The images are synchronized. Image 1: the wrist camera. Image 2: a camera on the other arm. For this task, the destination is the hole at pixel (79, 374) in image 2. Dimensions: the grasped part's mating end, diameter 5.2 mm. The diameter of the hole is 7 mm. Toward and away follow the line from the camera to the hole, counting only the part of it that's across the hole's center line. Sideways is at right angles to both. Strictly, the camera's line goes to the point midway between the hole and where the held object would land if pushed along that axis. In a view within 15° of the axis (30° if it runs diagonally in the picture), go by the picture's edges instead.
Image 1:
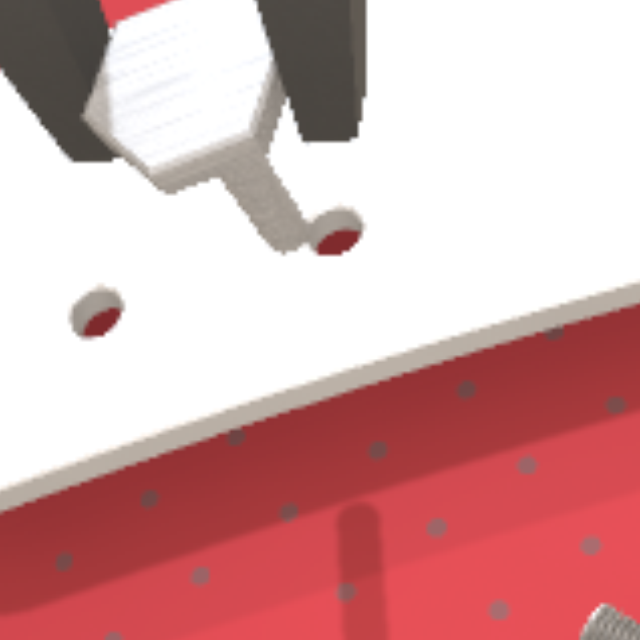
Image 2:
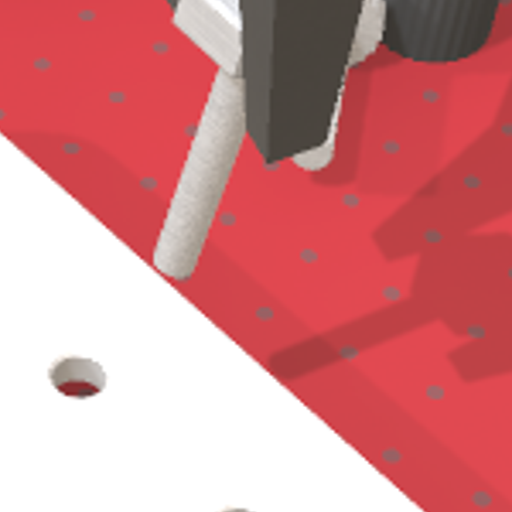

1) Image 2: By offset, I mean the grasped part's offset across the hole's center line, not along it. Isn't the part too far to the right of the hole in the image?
Yes
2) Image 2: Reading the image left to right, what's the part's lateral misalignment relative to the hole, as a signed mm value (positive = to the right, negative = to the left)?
+10.1 mm
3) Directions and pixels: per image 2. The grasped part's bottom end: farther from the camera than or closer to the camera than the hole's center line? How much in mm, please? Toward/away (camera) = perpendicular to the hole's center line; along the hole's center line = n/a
Farther, 4.4 mm
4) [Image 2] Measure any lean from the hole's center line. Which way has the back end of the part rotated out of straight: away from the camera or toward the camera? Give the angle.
Away from the camera, 5°
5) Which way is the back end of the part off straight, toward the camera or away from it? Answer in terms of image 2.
Away from the camera, by 5°.
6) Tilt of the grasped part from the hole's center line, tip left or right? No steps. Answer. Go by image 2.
Left
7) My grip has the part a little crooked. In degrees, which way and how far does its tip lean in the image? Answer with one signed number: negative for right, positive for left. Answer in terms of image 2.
10°
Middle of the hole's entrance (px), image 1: (333, 230)
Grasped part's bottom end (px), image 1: (286, 232)
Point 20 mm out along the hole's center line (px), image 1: (296, 131)
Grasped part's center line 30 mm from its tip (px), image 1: (206, 112)
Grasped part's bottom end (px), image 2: (173, 262)
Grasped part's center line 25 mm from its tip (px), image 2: (237, 88)
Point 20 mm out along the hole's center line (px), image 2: (88, 258)
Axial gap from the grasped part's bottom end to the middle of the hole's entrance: 16.2 mm
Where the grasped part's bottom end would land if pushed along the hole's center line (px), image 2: (161, 355)
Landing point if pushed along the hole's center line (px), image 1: (318, 308)
